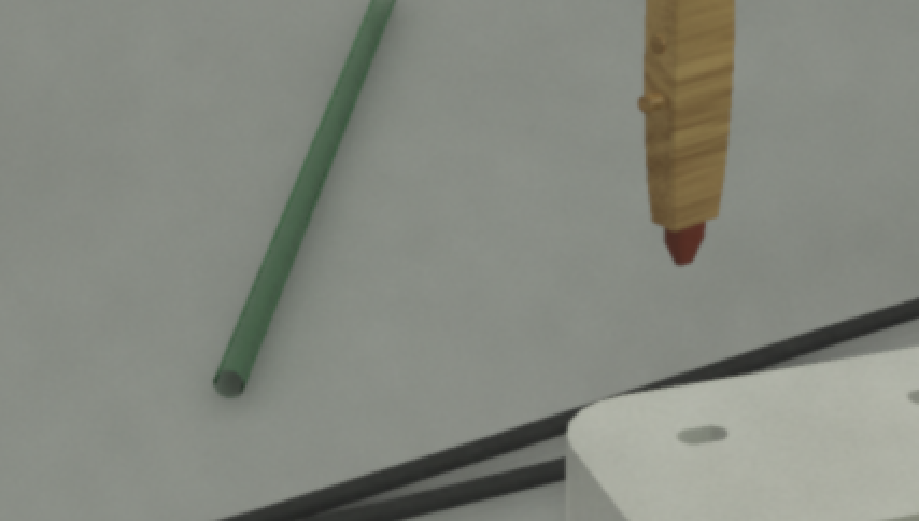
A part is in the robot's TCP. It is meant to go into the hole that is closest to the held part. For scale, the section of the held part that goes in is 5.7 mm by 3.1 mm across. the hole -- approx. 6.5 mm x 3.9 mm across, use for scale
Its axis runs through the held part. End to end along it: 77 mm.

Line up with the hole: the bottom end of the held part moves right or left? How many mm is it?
right, 2.9 mm

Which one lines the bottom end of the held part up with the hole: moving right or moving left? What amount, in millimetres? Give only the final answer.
right, 2.9 mm

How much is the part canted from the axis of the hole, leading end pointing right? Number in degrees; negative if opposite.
0

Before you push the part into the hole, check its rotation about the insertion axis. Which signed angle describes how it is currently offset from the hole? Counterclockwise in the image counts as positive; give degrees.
+20°

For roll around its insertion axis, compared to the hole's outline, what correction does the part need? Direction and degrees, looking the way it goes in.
Clockwise 20°

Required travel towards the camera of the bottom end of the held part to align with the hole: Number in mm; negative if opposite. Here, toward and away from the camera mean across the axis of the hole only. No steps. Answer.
5.8

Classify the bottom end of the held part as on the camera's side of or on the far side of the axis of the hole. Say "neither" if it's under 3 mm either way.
far side

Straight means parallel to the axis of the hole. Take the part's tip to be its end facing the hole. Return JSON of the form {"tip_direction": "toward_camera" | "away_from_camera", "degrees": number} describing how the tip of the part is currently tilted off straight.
{"tip_direction": "toward_camera", "degrees": 3}

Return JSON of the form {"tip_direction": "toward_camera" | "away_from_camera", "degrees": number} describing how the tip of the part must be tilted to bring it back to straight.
{"tip_direction": "away_from_camera", "degrees": 3}
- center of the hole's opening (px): [702, 435]
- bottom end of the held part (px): [683, 262]
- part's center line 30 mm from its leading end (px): [689, 26]
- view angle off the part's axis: 67°
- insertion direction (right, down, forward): [0.00, 0.92, 0.39]
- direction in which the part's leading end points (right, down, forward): [0.00, 0.94, 0.34]
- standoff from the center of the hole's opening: 20.4 mm
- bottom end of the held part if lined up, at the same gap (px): [707, 284]
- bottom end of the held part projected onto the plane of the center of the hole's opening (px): [679, 411]
